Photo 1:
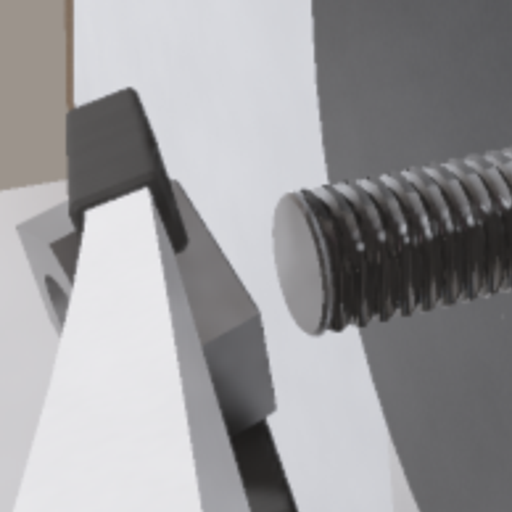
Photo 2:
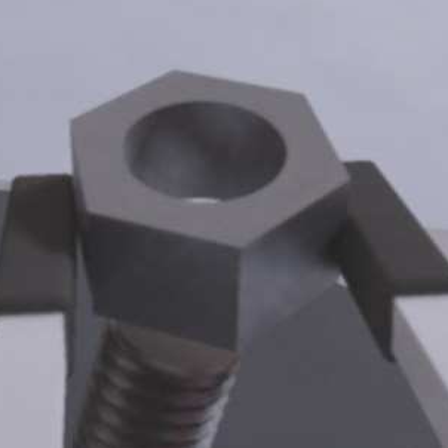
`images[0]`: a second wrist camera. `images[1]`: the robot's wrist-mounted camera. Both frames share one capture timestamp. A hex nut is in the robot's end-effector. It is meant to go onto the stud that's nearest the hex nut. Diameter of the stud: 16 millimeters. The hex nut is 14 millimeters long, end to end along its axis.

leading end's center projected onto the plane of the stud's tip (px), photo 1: (297, 267)
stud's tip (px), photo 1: (296, 266)
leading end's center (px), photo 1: (202, 286)
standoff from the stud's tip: 0.0103 m
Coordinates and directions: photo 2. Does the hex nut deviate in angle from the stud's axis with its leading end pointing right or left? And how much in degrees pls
right, 12°
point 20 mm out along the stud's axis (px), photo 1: (108, 302)
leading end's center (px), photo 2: (201, 249)
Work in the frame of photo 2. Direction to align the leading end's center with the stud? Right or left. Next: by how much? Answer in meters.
left, 0.0001 m
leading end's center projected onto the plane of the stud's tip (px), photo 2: (177, 325)
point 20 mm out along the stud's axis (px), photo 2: (225, 171)
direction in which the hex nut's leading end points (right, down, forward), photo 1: [0.87, -0.42, 0.25]
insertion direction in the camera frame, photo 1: [0.97, -0.15, 0.17]
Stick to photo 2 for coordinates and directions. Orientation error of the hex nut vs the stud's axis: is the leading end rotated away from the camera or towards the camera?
away
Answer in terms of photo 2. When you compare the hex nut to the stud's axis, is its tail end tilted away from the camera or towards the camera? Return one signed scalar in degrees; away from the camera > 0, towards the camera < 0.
-12
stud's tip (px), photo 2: (177, 323)
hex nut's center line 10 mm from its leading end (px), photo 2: (203, 176)
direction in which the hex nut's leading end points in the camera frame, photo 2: [0.02, 0.86, 0.51]
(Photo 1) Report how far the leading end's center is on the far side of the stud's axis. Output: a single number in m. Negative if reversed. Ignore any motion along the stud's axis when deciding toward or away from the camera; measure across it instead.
-0.0003
